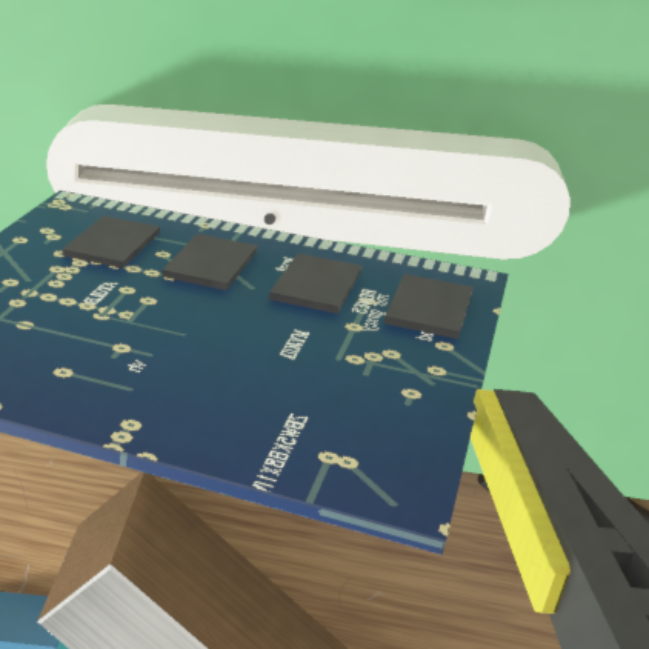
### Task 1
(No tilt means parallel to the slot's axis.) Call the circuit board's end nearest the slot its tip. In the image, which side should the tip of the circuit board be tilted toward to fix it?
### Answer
Left
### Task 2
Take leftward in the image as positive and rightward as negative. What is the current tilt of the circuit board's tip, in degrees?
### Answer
-9°
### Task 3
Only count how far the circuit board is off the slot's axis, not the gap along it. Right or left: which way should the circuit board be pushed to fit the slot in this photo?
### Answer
It should be pushed to the left.
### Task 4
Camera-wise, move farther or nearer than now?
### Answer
Farther
